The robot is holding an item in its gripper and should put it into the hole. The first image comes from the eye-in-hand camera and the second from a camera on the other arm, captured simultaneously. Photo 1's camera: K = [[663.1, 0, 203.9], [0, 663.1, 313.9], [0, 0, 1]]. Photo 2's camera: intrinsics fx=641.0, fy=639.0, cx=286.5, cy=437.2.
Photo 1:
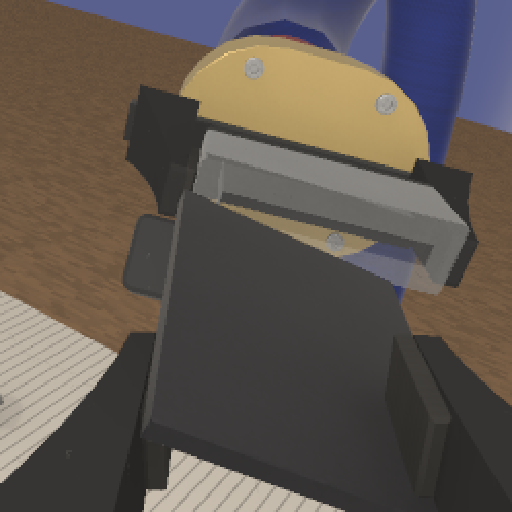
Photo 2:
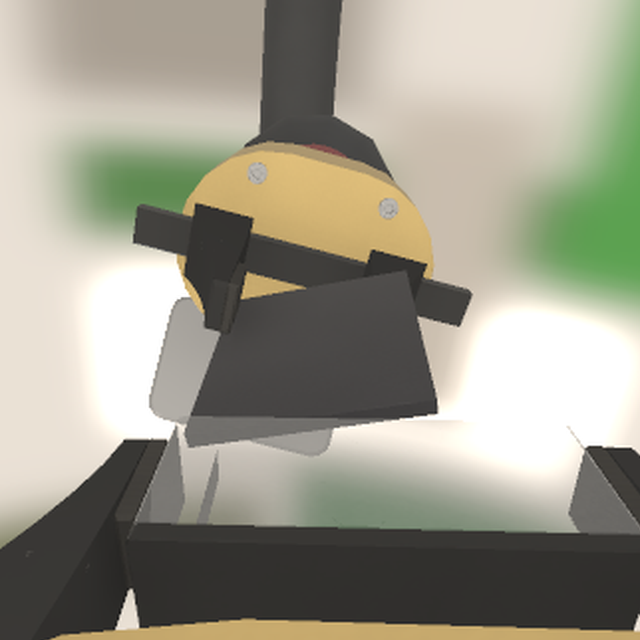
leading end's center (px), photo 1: (287, 243)
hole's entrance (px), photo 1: (325, 229)
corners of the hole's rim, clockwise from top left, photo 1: (222, 191), (434, 245), (424, 266), (216, 214)
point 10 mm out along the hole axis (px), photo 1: (333, 250)
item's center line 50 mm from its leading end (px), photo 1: (322, 460)
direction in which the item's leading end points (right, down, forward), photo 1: [0.03, -0.55, 0.84]
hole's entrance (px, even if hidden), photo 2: (367, 467)
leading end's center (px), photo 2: (307, 424)
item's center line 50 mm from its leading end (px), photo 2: (317, 299)
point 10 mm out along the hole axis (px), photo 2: (363, 431)
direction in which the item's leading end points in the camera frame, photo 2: [-0.07, 0.56, -0.83]
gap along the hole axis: 11.9 mm
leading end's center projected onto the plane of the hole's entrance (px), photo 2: (305, 466)
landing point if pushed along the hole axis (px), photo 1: (282, 218)
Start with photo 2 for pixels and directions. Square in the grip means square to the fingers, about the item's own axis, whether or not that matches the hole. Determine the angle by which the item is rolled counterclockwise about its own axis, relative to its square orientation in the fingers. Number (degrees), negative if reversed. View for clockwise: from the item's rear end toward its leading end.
-25
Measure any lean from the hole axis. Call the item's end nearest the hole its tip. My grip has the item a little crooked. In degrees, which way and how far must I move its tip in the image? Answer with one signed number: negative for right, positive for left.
-2°
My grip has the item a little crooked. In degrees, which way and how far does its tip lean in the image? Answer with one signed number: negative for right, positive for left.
2°
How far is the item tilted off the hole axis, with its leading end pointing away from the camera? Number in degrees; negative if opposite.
5
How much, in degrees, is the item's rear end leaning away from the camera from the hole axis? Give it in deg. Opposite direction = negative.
-5
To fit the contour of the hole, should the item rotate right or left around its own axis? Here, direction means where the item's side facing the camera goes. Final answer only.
right
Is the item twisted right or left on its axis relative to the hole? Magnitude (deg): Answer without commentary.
left, 11°
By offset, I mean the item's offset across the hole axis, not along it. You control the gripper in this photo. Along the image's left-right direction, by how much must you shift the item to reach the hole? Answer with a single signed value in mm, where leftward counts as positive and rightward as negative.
-8.4 mm
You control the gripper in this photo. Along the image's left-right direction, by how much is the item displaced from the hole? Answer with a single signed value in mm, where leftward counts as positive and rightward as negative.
+8.4 mm
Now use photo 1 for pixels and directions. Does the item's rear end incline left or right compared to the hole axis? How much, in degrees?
left, 1°
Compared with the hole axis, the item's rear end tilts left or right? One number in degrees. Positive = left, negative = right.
1
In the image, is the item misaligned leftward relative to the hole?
Yes
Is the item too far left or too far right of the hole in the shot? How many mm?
Left, 7.0 mm
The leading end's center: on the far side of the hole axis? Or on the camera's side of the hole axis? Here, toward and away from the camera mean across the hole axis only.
camera's side
